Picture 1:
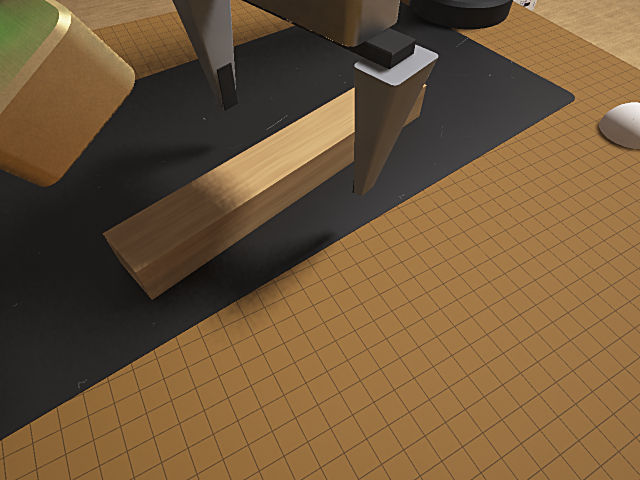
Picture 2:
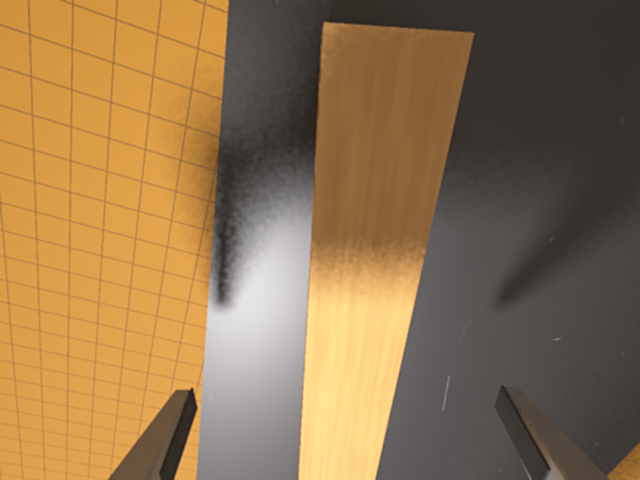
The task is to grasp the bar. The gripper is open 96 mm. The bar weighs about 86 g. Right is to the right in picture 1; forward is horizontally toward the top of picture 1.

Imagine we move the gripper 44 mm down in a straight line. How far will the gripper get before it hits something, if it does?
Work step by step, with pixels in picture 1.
Path of the gripper's tip: [289, 144] to [293, 200]
Height above the table: 27 mm to -17 mm
After 28 mm, a finger hits the table at [232, 147].
Answer: About 28 mm
